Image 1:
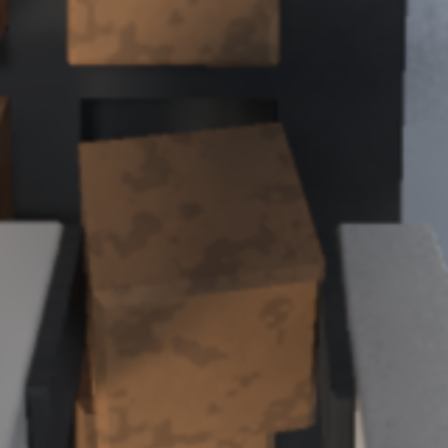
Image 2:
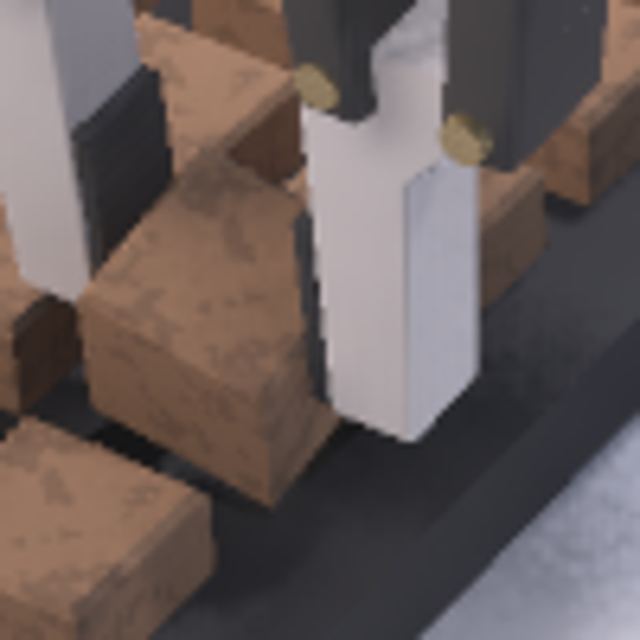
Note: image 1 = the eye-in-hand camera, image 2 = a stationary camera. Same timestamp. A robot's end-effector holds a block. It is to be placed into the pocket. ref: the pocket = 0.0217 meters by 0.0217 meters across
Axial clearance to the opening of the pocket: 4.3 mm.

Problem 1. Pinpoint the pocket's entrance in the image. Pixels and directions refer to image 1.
(178, 190)

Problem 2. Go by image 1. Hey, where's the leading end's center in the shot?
(179, 204)

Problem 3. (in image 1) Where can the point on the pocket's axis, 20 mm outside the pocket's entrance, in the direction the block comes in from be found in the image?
(168, 298)

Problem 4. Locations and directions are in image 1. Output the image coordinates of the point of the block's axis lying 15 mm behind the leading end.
(201, 318)

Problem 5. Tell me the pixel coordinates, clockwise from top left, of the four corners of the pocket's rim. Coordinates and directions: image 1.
(79, 97), (277, 98), (276, 280), (83, 279)

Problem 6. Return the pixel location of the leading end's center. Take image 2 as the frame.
(243, 384)

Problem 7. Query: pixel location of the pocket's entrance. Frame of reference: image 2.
(238, 421)

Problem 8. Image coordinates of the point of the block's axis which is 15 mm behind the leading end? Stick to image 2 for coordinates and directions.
(235, 301)

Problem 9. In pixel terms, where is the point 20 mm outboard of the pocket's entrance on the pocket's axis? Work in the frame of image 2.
(227, 261)

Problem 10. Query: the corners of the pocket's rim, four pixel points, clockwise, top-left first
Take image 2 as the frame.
(83, 443), (212, 324), (391, 399), (265, 522)

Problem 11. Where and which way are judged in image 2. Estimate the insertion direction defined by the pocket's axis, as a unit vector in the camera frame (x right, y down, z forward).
[-0.03, 0.69, 0.72]

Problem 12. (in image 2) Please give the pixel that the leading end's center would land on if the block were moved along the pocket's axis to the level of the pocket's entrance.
(245, 418)

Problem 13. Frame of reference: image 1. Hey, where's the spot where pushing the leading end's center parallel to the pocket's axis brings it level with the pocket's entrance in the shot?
(181, 183)

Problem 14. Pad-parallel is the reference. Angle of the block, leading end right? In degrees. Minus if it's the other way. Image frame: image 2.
-11

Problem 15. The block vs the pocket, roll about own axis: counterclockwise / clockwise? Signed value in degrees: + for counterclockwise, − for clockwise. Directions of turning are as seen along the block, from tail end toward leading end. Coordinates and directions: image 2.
0

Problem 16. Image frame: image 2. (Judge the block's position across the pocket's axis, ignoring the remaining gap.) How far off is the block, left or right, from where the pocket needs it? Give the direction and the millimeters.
1 mm right

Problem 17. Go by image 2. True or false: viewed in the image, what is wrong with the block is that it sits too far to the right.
True

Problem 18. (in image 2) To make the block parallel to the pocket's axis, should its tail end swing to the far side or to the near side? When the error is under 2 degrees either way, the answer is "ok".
Far side

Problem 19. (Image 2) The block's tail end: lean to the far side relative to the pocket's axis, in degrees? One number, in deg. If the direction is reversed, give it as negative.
-18
